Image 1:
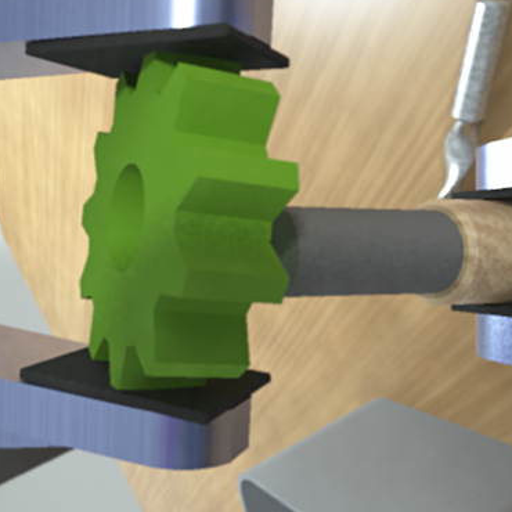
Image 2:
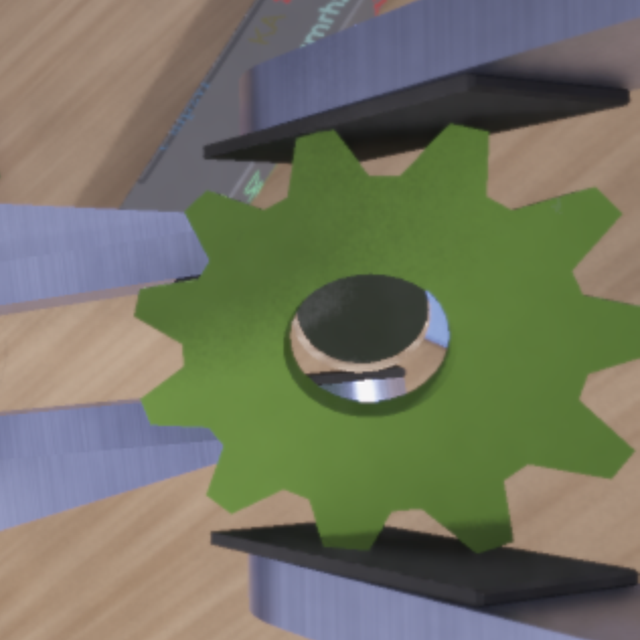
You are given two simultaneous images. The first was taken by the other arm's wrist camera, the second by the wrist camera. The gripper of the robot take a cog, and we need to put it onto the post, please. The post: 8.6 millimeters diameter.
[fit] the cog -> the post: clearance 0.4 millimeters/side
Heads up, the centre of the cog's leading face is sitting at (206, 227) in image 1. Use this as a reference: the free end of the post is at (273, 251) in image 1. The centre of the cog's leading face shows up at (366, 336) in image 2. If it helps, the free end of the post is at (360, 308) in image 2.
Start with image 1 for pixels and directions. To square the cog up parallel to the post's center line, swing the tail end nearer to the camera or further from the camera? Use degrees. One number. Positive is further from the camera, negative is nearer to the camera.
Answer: 1
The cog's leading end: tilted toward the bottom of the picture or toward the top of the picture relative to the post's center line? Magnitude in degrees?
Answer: 5° down
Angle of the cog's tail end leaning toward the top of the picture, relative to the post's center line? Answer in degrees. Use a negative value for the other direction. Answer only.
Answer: 5
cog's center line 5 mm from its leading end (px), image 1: (155, 221)
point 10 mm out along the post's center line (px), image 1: (173, 251)
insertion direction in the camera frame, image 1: [0.94, 0.00, 0.34]
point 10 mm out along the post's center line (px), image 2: (361, 304)
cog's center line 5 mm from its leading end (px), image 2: (366, 342)
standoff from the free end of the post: 7 mm
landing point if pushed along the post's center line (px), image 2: (365, 336)
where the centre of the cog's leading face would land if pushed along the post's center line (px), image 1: (273, 228)
